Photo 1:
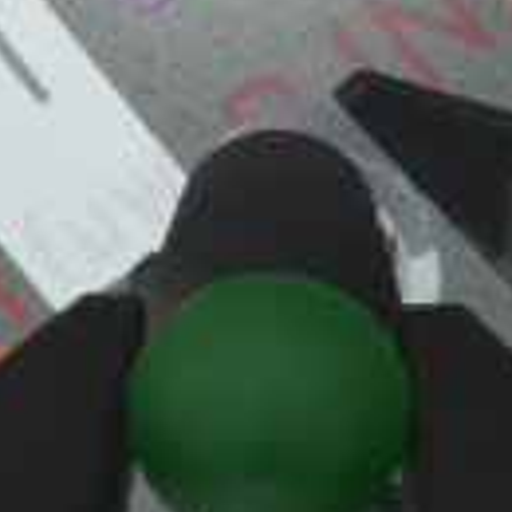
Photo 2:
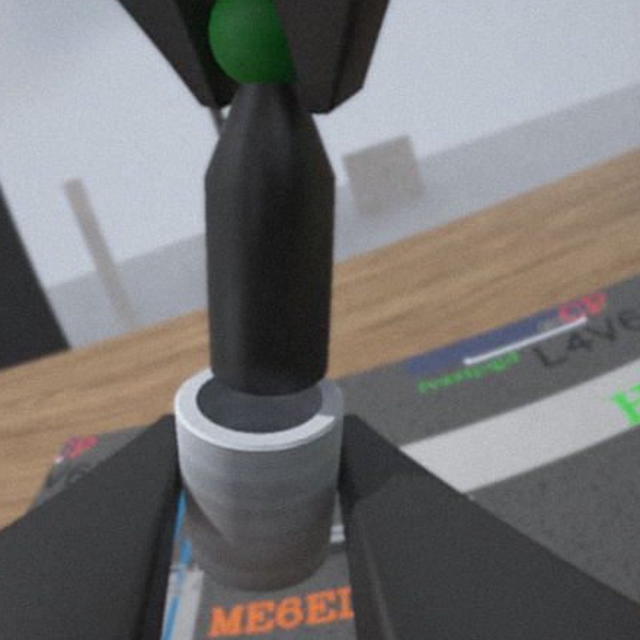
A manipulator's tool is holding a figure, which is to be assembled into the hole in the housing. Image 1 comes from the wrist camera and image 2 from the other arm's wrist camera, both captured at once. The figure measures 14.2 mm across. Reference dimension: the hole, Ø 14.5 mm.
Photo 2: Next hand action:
Shift the figure 1.1 mm left and 4.7 mm toward the camera. Then guide it straight in.
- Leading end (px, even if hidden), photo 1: (276, 226)
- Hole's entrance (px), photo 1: (309, 280)
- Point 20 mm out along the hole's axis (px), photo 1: (313, 365)
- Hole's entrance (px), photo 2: (259, 396)
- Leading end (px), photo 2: (269, 367)
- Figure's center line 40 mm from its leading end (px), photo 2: (270, 17)
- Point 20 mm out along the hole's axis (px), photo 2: (259, 226)
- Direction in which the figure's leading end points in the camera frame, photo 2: [0.00, 0.97, 0.24]
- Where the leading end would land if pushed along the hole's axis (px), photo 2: (269, 376)
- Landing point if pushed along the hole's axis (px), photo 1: (276, 222)
